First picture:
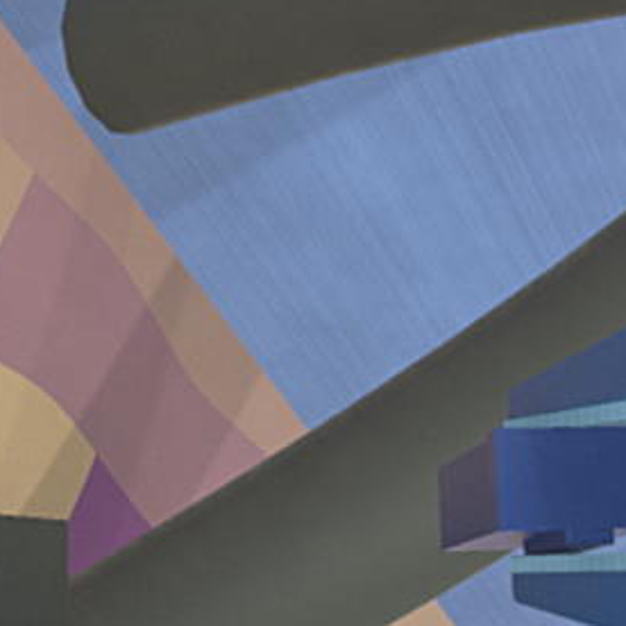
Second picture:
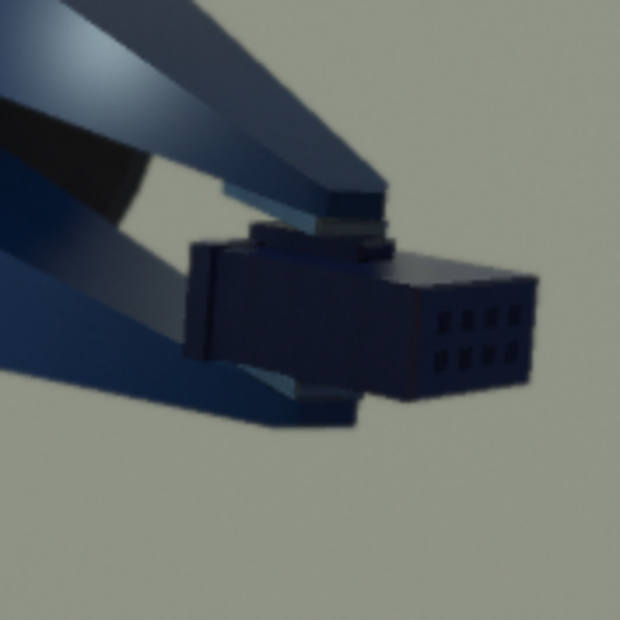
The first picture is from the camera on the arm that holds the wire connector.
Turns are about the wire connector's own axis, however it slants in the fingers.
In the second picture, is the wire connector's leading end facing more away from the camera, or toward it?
Toward
